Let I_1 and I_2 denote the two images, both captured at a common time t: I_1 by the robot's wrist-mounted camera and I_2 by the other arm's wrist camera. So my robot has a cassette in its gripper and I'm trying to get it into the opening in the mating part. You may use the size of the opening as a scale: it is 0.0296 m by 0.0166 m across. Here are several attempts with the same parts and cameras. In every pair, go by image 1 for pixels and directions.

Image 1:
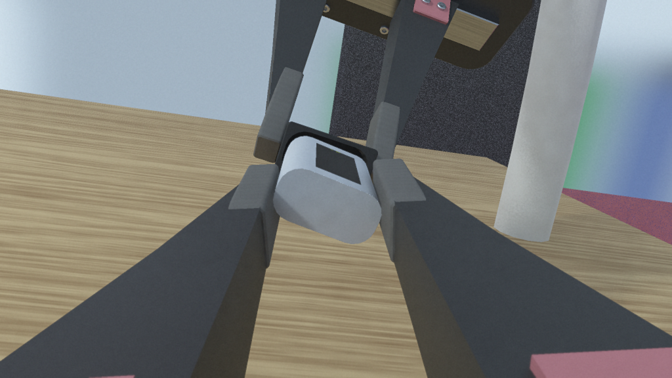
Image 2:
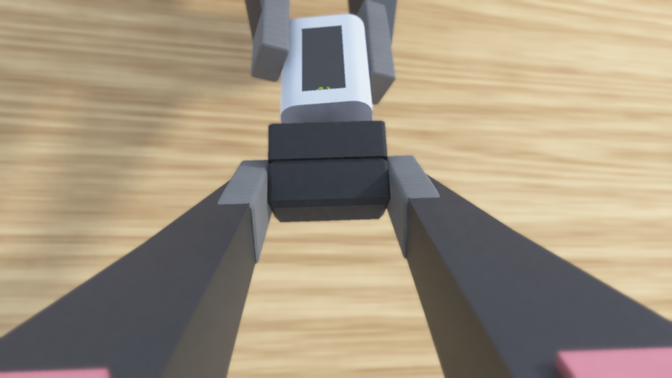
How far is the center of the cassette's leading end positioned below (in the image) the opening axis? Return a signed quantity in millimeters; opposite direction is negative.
0.8
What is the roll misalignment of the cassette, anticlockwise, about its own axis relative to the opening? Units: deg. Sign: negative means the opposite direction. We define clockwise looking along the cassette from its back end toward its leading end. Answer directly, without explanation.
-4

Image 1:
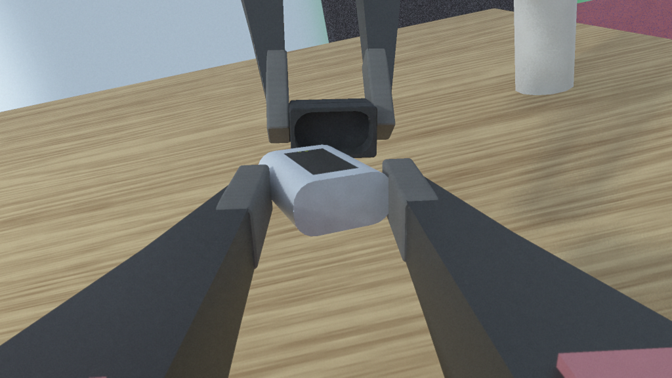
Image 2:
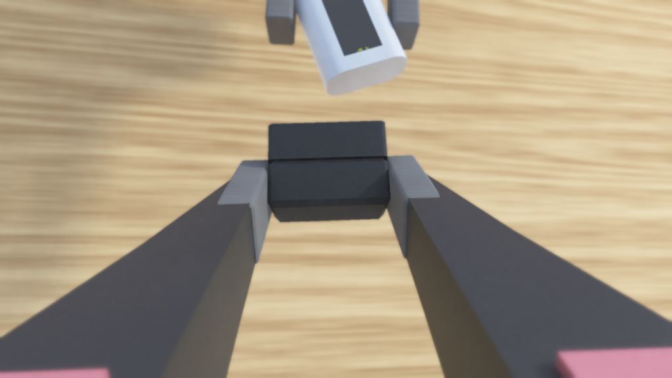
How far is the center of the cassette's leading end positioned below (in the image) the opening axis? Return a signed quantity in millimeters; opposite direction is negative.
6.7
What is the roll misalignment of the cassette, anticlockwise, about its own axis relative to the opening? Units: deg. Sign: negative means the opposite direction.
1

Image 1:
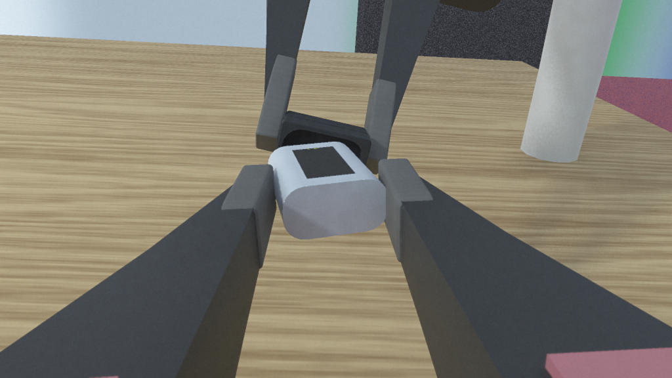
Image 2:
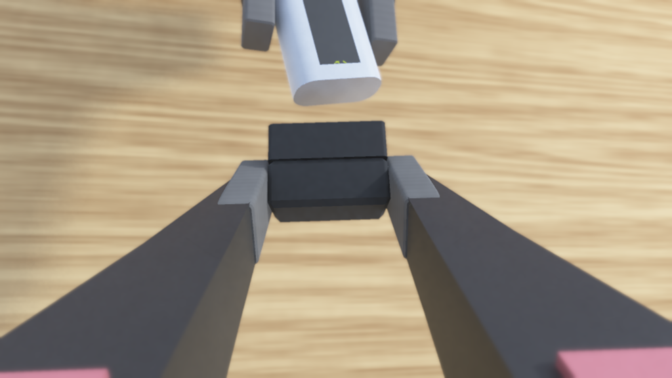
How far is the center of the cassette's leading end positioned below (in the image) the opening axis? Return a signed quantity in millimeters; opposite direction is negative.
-1.0
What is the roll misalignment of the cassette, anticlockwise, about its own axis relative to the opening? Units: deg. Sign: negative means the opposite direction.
15
